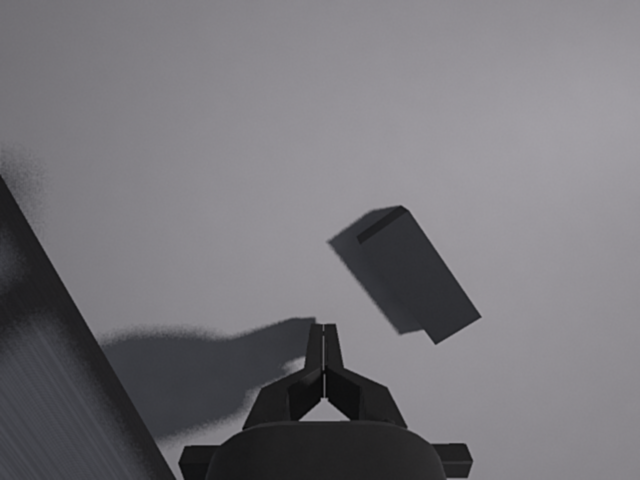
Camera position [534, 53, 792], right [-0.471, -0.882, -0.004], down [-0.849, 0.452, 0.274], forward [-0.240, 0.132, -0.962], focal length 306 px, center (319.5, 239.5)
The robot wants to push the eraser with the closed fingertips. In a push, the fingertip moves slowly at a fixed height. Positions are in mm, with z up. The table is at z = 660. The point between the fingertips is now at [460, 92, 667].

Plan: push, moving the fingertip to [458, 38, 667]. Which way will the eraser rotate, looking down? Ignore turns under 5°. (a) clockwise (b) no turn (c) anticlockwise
c
